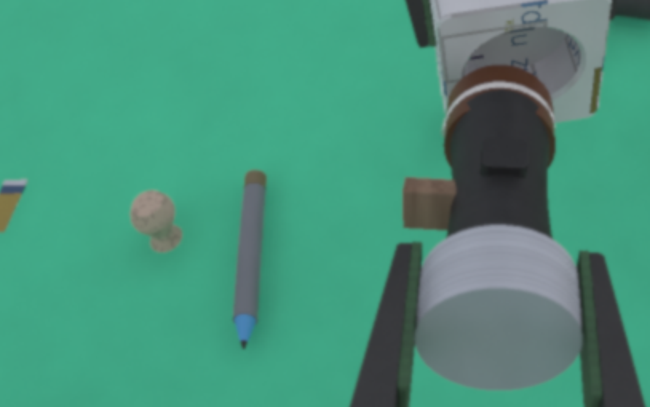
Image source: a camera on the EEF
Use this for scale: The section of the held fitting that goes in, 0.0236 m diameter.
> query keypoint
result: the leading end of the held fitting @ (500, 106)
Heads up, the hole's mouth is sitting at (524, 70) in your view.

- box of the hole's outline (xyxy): [465, 29, 582, 107]
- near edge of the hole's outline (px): (515, 32)
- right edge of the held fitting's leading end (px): (549, 97)
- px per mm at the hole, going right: 4.5
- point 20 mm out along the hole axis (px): (543, 142)
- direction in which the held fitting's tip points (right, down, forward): [0.00, -0.65, 0.76]
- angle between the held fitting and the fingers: 0 degrees
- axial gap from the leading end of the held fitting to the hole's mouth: 6 mm
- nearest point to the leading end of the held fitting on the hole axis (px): (529, 90)
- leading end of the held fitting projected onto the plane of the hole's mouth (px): (495, 86)
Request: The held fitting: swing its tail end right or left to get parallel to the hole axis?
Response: right
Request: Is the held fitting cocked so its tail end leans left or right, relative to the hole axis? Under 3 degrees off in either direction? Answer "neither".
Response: left
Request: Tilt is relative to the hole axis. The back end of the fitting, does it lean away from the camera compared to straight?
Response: No
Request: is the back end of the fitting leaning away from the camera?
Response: no
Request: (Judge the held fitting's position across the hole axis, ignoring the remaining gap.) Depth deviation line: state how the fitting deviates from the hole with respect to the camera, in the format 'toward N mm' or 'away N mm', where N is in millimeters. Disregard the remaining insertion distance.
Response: away 3 mm
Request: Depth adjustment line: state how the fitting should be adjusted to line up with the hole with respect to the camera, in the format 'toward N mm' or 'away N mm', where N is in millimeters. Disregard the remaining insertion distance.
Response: toward 3 mm
